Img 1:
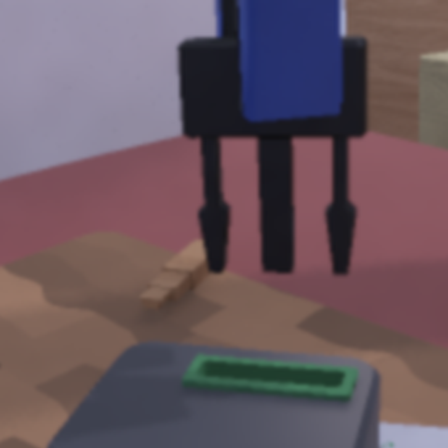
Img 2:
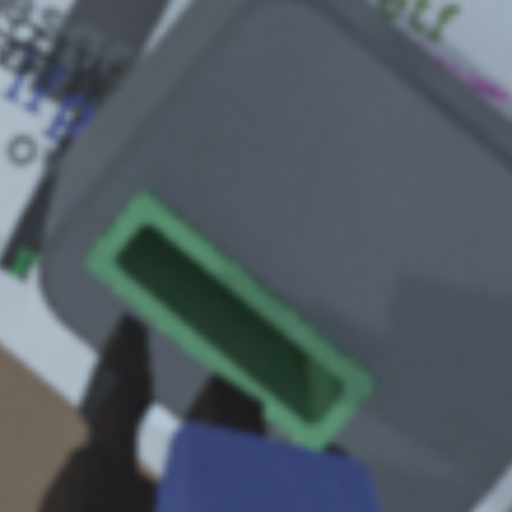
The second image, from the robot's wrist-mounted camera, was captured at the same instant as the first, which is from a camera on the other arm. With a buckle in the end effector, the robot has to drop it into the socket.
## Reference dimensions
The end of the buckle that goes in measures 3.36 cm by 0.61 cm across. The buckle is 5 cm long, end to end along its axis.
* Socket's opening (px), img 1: (269, 373)
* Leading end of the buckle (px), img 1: (279, 268)
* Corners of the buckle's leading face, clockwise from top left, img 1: (212, 262), (349, 264), (348, 275), (207, 273)
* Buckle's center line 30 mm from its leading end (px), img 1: (275, 133)
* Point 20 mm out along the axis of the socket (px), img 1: (265, 296)
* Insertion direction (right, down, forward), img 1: [0.02, 0.91, 0.42]
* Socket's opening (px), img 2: (229, 324)
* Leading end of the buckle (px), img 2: (224, 405)
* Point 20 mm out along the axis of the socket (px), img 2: (236, 406)
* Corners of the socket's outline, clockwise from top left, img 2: (145, 217), (350, 387), (314, 431), (109, 261)
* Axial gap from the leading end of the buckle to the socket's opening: 27.9 mm
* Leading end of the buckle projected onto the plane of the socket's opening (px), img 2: (217, 291)
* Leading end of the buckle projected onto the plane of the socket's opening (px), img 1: (284, 379)
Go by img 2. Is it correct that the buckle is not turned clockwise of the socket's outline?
Yes
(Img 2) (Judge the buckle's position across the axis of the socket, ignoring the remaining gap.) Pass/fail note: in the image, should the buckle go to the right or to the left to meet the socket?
To the right
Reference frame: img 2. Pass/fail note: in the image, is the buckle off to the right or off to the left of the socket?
Off to the left
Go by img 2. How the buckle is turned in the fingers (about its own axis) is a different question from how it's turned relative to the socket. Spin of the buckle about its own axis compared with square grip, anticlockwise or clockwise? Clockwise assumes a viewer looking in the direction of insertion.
Clockwise
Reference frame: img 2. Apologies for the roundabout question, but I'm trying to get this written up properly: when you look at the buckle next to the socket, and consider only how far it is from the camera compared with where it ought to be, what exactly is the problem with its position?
It's too close to the camera
